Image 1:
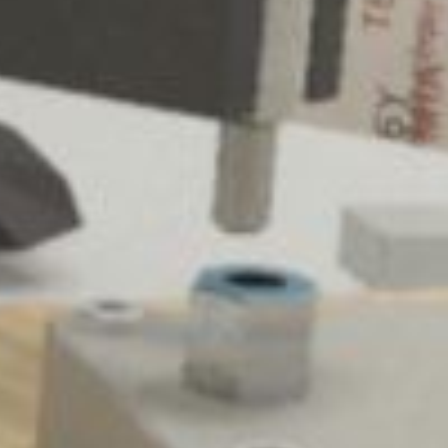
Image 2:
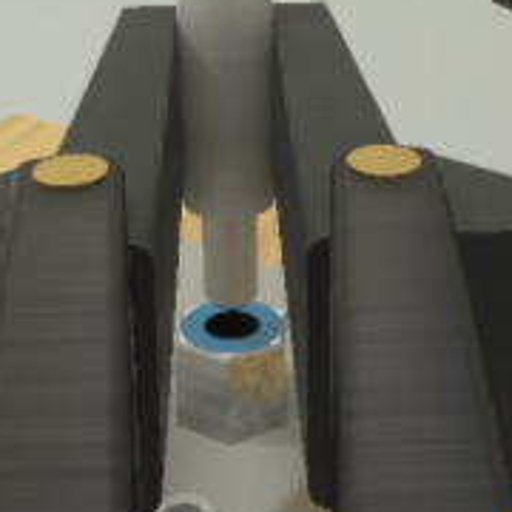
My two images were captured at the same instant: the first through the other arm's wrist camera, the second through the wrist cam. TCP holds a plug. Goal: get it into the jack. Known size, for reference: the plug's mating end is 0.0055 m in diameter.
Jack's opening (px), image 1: (256, 281)
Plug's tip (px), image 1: (239, 230)
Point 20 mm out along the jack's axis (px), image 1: (276, 63)
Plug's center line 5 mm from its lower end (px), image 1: (244, 176)
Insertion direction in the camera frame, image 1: [-0.09, 0.99, 0.09]
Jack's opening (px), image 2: (231, 325)
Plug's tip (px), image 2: (231, 299)
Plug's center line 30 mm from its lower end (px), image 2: (224, 16)
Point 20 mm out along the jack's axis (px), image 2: (227, 145)
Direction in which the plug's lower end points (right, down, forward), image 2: [0.01, 0.97, 0.23]
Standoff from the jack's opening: 4 mm
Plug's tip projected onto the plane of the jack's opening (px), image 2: (232, 337)
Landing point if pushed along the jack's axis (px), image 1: (235, 276)
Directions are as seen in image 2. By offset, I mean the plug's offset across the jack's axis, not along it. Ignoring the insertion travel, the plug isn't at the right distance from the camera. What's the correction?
Move it farther from the camera.
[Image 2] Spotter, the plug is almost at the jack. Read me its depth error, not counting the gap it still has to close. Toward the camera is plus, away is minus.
+2 mm
